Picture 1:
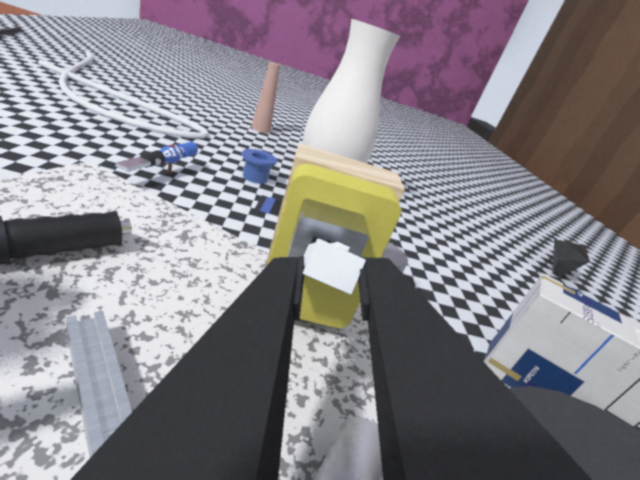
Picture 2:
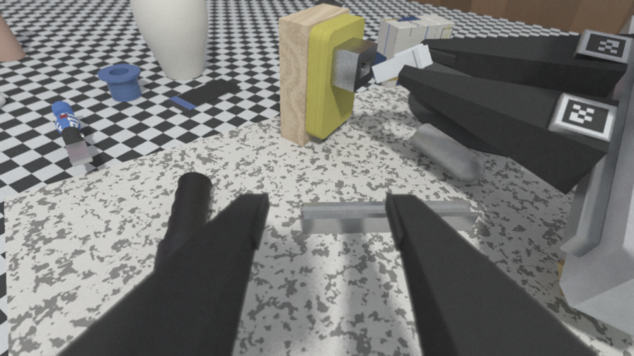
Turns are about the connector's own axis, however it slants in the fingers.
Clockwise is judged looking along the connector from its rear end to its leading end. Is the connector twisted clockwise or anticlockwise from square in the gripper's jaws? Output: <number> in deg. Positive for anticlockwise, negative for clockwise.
-23
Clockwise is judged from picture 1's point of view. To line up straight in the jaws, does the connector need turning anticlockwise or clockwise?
anticlockwise
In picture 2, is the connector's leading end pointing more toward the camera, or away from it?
away
